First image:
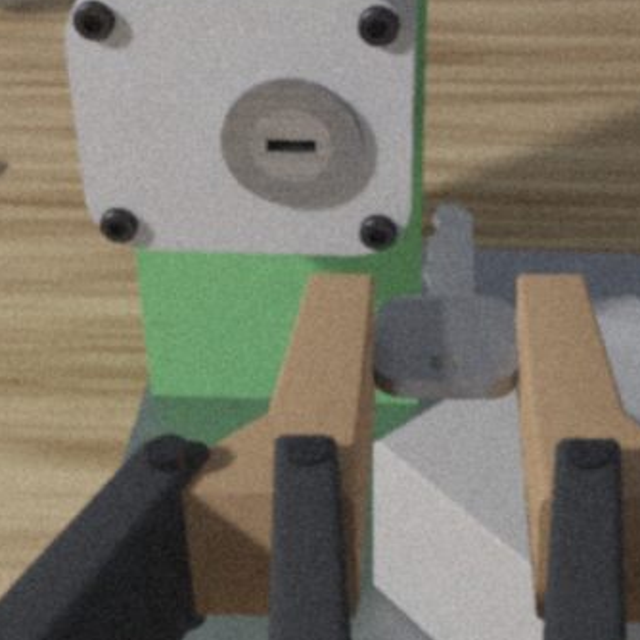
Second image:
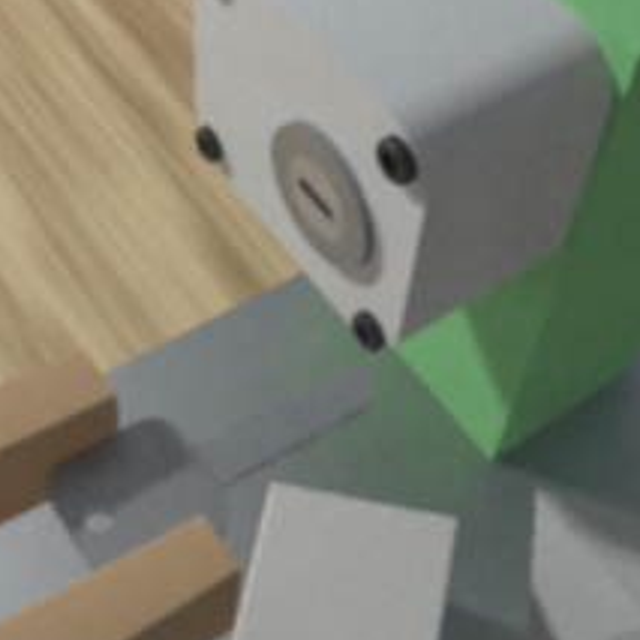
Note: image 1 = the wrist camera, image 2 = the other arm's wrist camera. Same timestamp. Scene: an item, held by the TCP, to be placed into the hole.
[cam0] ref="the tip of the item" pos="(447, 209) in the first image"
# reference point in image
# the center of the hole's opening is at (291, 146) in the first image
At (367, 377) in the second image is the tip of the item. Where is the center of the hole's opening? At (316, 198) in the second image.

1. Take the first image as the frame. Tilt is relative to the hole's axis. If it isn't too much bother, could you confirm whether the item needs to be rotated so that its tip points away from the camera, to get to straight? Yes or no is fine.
No

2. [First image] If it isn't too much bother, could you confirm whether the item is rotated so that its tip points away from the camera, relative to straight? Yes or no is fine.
Yes
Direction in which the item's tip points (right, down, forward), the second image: [0.83, -0.40, 0.39]

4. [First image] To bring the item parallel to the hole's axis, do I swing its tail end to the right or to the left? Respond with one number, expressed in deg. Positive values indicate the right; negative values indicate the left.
+0.7

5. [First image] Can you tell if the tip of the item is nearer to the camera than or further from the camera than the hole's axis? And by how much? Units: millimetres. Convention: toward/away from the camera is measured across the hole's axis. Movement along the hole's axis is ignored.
3 mm further
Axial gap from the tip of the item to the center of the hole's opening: 9 mm
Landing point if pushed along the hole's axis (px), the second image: (421, 345)
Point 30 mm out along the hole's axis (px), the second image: (137, 290)
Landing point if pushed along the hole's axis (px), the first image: (447, 178)
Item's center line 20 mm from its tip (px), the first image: (446, 279)
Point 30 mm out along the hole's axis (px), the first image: (269, 250)

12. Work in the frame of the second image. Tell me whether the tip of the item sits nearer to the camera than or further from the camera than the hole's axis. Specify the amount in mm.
8 mm nearer

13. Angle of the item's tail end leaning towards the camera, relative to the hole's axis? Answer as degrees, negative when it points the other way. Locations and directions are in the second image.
+1.6

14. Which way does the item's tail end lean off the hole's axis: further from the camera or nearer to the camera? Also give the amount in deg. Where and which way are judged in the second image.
1.6 degrees nearer
